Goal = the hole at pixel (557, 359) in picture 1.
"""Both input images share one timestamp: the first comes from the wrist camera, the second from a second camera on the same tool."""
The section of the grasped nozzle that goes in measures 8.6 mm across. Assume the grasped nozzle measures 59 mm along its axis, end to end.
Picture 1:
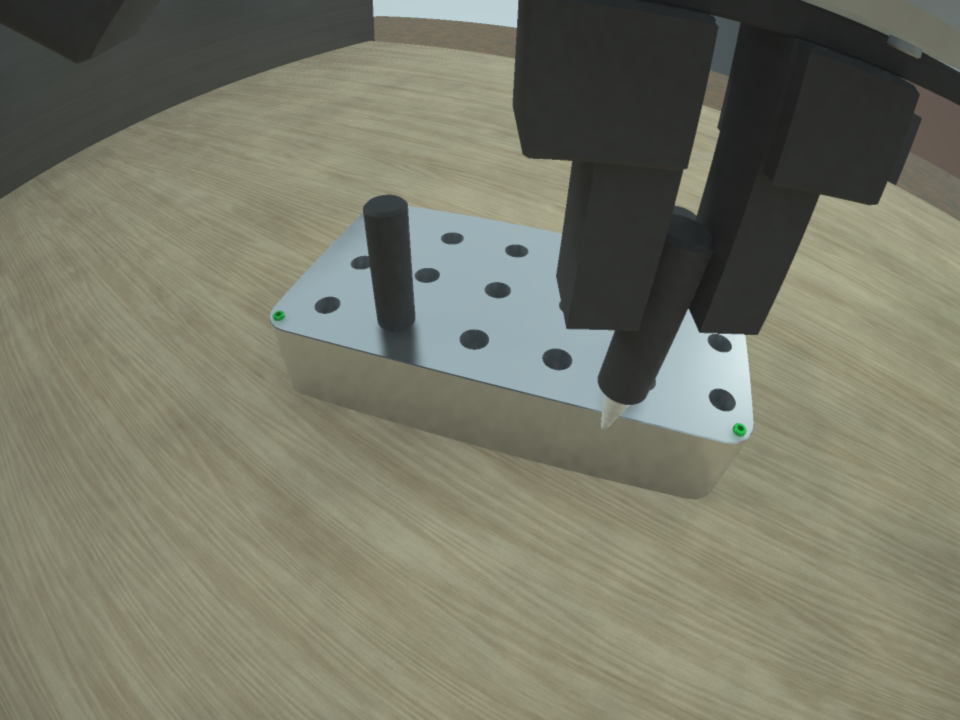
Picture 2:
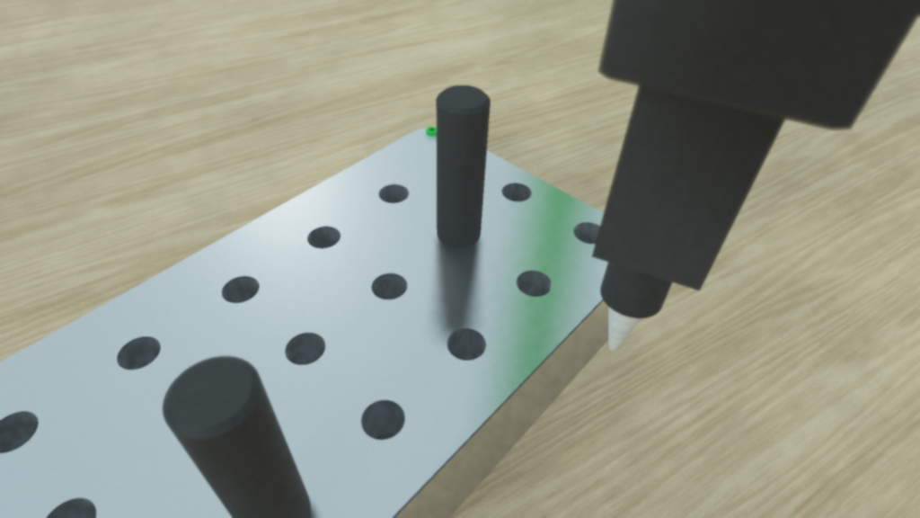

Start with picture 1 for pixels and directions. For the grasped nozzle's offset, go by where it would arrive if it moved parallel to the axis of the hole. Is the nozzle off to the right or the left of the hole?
It's off to the right.
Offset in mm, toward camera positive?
27 mm
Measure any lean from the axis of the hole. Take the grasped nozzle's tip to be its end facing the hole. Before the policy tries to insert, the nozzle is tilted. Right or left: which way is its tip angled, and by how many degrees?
Left, 4 degrees
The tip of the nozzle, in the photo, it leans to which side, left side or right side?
left
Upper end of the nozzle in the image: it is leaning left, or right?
right
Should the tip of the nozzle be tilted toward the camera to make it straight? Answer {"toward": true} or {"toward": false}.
{"toward": false}
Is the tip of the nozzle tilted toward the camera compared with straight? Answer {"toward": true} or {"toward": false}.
{"toward": true}
